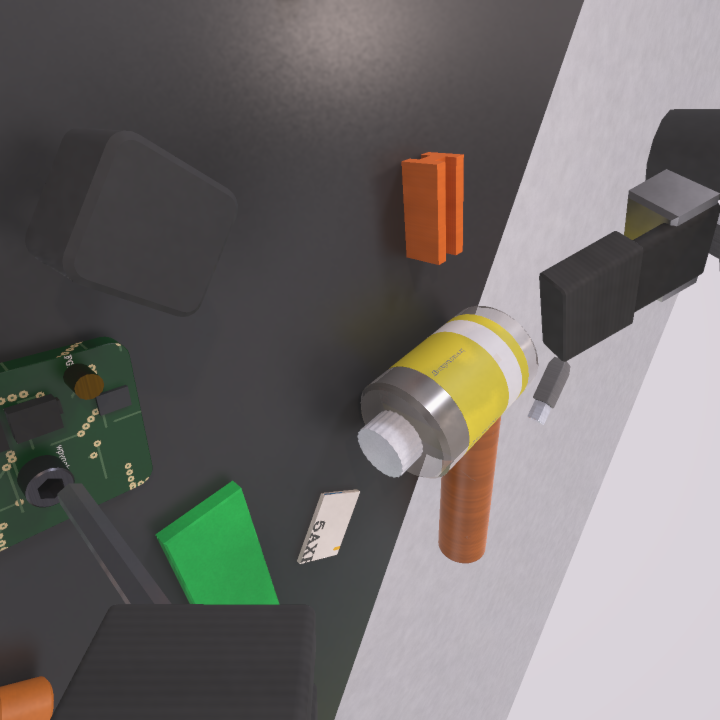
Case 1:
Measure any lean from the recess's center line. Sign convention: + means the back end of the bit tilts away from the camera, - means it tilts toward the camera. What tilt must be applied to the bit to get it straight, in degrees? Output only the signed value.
-2

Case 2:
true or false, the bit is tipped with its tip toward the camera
true

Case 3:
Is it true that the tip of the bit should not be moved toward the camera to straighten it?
Yes

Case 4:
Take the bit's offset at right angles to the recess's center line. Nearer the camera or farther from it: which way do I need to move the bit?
Farther from it.
